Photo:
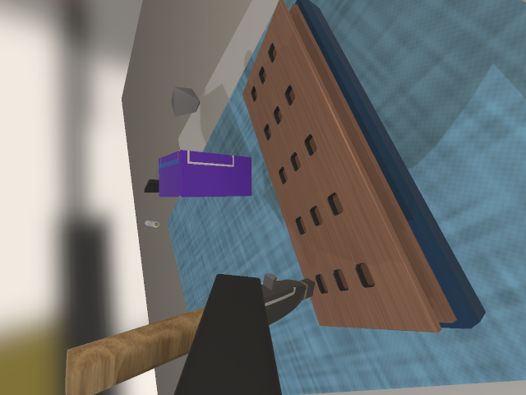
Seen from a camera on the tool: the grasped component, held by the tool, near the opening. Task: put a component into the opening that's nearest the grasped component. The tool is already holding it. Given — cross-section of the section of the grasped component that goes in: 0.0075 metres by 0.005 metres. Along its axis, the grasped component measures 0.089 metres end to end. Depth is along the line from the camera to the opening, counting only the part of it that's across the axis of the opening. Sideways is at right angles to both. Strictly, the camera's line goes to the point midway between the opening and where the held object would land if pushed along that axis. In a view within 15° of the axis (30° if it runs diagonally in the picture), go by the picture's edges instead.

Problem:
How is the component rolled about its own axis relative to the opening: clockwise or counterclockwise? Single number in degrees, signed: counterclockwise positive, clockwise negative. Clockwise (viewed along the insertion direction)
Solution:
-37
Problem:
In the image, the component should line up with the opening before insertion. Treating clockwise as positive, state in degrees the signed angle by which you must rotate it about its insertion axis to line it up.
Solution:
-37°
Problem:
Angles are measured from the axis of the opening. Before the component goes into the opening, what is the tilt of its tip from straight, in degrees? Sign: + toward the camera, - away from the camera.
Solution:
-17°
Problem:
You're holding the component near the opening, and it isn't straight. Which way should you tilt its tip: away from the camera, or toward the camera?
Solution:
toward
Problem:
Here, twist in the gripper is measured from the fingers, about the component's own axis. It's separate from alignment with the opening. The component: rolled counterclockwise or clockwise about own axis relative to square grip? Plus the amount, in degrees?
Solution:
Counterclockwise, 20 degrees
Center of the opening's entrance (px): [321, 283]
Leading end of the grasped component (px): [309, 287]
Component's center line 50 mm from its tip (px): [218, 321]
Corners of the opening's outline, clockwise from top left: [314, 275], [321, 274], [328, 292], [320, 293]
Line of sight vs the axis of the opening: 55 degrees
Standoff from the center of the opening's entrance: 8.1 mm
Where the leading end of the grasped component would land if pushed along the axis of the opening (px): [323, 282]
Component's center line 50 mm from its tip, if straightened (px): [204, 324]
